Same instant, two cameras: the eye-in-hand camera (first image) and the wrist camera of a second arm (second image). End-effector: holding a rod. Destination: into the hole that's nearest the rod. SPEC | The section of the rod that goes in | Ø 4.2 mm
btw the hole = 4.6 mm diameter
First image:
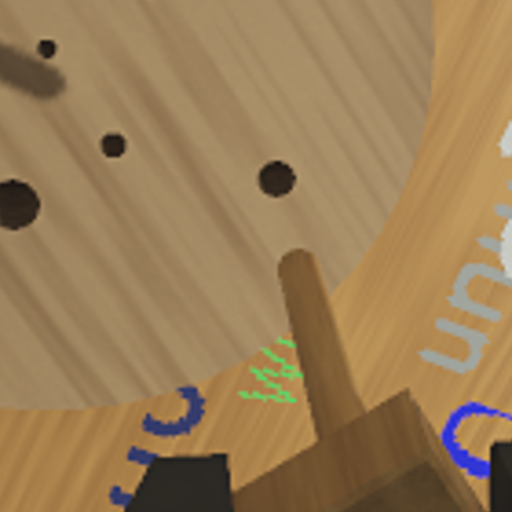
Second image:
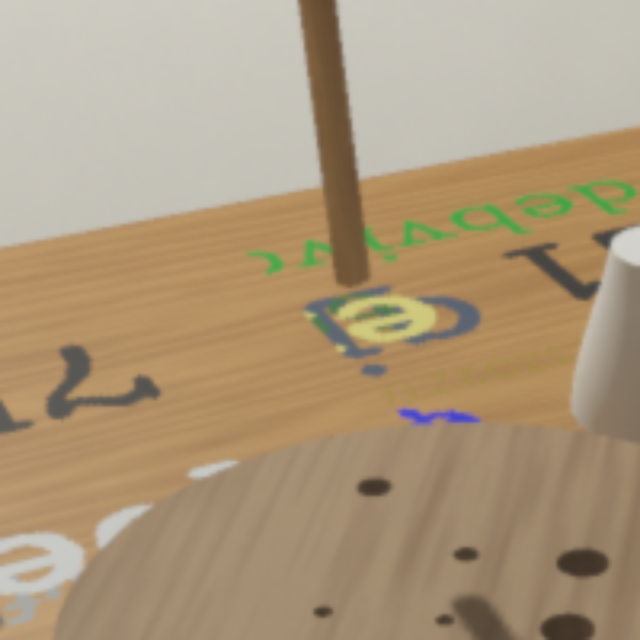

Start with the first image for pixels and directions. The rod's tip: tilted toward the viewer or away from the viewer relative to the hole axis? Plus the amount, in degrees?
6.0 degrees away
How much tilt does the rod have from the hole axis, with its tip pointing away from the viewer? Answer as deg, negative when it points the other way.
6.0
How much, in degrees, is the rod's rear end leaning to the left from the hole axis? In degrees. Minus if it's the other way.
-1.2
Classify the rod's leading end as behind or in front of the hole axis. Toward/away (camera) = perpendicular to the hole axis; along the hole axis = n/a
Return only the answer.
In front
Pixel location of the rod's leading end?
(298, 268)
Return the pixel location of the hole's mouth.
(276, 179)
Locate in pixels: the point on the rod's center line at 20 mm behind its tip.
(319, 343)
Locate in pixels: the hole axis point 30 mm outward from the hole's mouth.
(299, 291)
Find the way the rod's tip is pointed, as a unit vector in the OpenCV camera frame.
[-0.06, -0.19, 0.98]
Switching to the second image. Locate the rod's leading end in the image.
(353, 279)
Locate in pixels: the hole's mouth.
(374, 487)
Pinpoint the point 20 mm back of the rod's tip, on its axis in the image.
(333, 128)
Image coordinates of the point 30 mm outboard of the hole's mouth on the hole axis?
(366, 269)
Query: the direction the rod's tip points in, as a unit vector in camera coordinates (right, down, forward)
[0.05, 0.87, 0.49]
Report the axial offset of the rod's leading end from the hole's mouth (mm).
30
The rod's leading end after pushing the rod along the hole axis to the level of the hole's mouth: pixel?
(361, 494)
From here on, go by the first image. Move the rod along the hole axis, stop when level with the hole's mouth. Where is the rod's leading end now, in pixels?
(276, 160)
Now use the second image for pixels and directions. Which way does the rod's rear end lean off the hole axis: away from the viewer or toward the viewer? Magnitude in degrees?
4.4 degrees toward
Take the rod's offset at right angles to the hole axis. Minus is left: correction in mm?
2 mm
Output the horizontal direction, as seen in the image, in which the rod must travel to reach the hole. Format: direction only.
right
